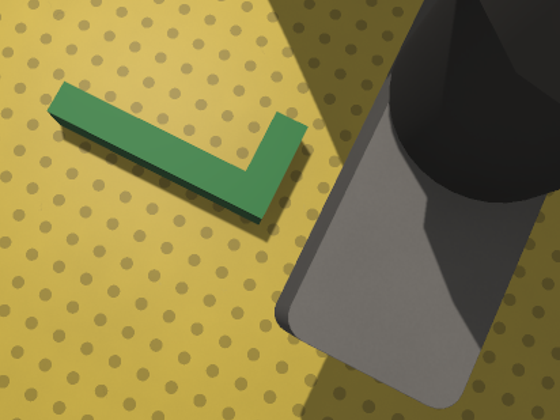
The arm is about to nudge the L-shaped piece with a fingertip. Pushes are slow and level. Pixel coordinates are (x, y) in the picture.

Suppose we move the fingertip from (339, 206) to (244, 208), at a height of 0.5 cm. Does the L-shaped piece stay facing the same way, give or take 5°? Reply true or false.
false
